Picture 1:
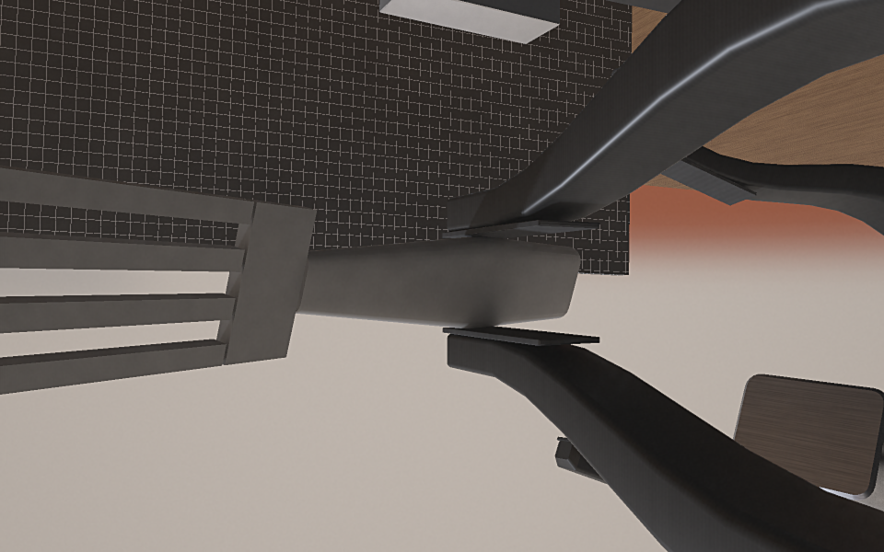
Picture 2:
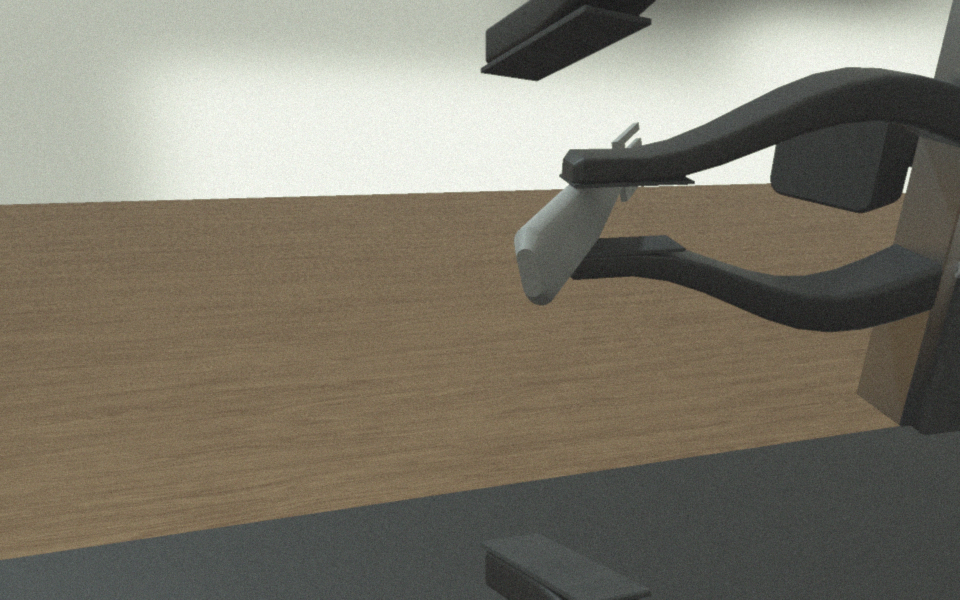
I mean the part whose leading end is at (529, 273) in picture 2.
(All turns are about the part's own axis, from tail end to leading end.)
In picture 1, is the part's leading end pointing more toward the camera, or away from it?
away
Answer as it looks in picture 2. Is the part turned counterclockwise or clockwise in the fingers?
counterclockwise
